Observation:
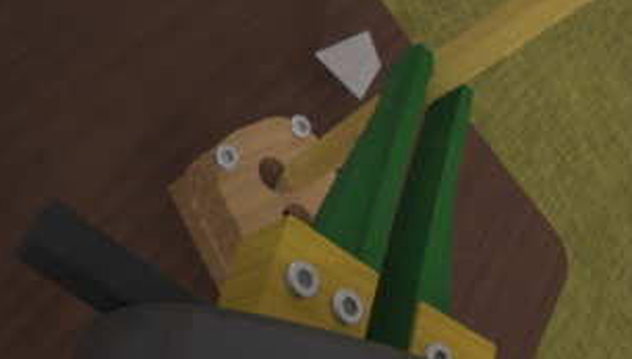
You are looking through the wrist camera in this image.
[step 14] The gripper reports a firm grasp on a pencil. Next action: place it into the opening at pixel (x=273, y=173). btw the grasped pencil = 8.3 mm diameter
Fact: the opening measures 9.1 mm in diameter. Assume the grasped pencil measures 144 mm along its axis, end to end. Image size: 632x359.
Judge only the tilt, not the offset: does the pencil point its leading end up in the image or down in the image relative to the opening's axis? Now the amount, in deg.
down, 4 degrees

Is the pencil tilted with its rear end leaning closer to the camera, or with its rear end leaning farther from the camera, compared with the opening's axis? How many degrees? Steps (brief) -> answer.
Leading end at [274, 193]
50 mm back along its center line: [393, 108]
If it were straight, that would be at [403, 120]
The difference has a component of 2.8 px closer to the camera
At about 3.28 px/mm, that's 2.8 / 3.28 = 0.9 mm
Its rear end leans asin(0.9 / 50) = 1° that way, so its leading end points farther from the camera
Answer: closer, 1 degree

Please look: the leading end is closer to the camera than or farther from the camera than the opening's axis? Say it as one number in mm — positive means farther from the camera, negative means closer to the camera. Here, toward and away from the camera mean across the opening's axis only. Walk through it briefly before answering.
Leading end at [274, 193], opening at [273, 173]
Gap along the axis ≈ 7.0 mm
Pushed straight in, it lands at [260, 201]
Its miss has a component of 25.4 px closer to the camera
Scale that way ≈ 3.05 px/mm
Offset = 25.4 / 3.05 = 8.3 mm
Answer: -8.3
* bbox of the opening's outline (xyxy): [259, 156, 288, 190]
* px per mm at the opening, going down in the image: 3.9
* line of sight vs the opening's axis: 38 degrees
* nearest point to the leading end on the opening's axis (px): [288, 164]
